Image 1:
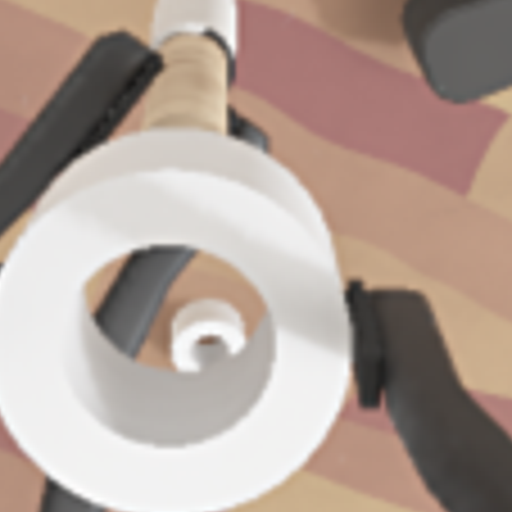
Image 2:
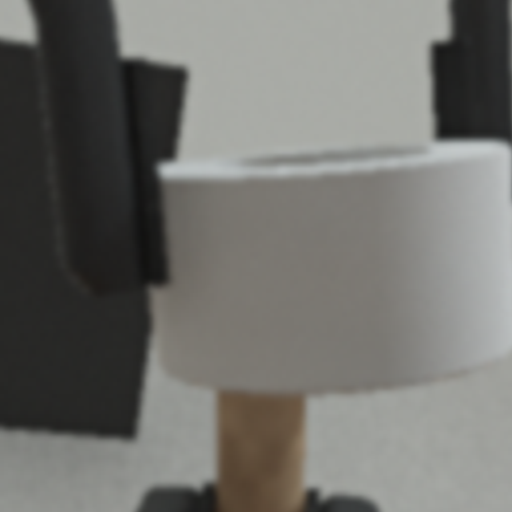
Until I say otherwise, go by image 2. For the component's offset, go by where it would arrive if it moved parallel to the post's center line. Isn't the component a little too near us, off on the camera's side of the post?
Yes
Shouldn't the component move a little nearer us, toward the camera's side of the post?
No
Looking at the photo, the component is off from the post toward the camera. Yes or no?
Yes
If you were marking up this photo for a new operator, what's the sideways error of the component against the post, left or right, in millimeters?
Right, 6.0 mm
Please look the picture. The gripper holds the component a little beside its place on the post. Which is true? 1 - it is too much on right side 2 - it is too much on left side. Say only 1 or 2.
1
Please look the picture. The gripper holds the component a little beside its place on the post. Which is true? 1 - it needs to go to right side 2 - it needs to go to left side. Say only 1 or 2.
2
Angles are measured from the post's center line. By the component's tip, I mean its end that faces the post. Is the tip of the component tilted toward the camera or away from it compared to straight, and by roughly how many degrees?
Toward the camera, 6°
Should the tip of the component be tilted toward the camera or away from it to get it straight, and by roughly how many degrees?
Away from the camera, 6°
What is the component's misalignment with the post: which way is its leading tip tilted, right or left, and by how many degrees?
Right, 5 degrees
